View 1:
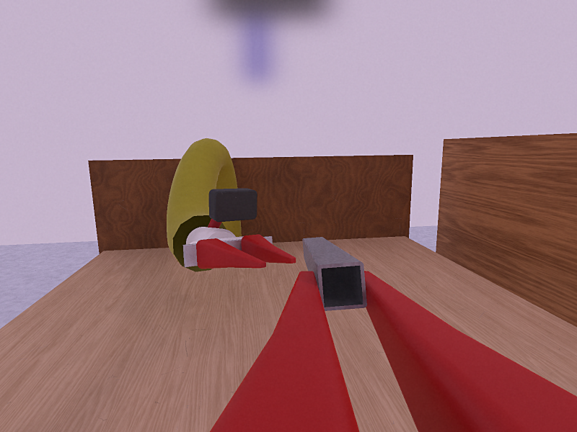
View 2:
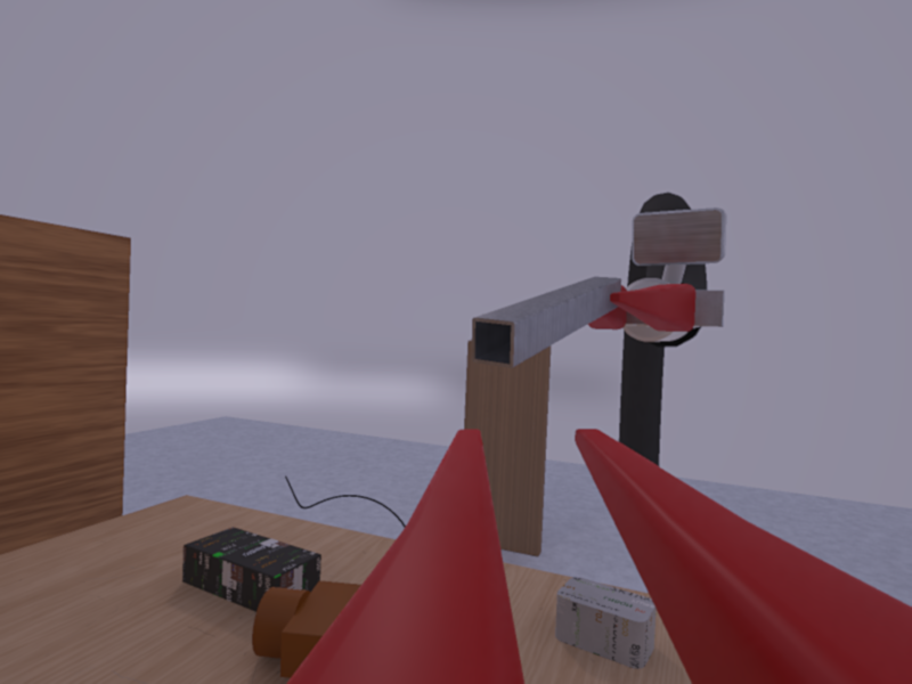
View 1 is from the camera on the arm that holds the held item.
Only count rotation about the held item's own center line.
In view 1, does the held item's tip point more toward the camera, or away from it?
Away
